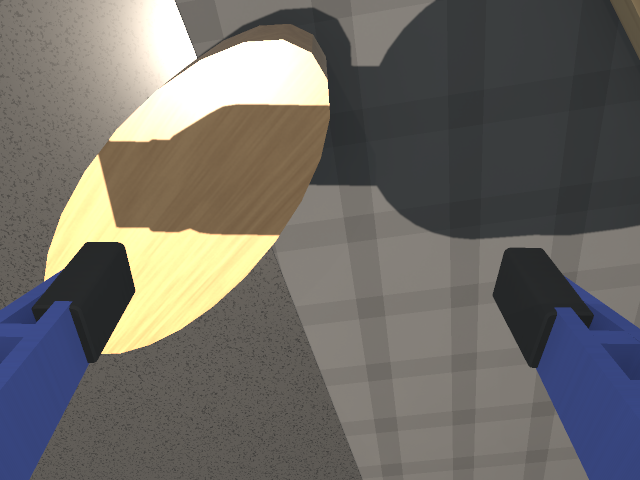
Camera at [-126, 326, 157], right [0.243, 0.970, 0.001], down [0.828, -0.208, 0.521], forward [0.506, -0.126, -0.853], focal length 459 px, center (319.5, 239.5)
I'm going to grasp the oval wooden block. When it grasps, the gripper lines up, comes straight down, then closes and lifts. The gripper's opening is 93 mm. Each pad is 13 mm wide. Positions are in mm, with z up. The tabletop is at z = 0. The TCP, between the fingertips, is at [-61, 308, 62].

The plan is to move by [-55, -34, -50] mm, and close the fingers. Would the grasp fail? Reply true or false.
true

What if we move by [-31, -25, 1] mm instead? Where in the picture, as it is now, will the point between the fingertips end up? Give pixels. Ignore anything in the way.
[171, 184]

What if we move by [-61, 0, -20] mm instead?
[248, 4]

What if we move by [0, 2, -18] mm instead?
[322, 232]

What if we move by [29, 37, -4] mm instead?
[466, 317]

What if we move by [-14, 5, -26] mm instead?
[318, 174]

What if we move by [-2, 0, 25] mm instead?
[311, 332]

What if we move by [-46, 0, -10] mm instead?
[264, 80]

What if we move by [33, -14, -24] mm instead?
[299, 315]
